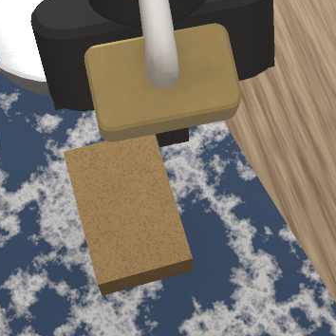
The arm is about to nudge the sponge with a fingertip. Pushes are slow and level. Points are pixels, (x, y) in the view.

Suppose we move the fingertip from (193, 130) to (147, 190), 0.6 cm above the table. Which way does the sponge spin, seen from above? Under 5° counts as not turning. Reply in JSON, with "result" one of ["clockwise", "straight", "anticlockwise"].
{"result": "anticlockwise"}
